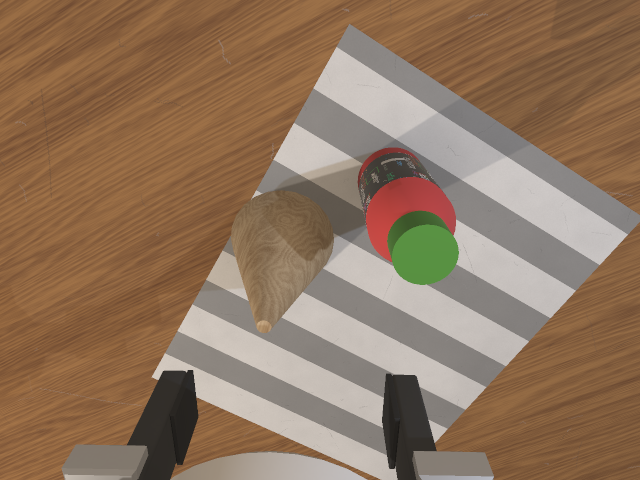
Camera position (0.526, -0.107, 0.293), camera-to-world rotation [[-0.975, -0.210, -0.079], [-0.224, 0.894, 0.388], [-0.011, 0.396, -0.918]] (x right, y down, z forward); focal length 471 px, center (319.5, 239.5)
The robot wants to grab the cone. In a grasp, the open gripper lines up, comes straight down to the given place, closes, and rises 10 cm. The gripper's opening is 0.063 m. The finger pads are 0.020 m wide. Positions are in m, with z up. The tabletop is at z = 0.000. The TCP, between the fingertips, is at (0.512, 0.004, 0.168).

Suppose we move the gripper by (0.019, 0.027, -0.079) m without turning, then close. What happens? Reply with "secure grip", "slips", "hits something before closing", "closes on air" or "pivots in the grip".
secure grip

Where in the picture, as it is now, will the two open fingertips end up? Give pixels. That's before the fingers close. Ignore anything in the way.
(192, 318) and (316, 321)

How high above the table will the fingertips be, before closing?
0.089 m

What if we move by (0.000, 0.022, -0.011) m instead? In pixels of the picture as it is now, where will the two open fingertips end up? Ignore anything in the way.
(196, 417) and (364, 420)

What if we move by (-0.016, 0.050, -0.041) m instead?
(241, 420) and (377, 422)
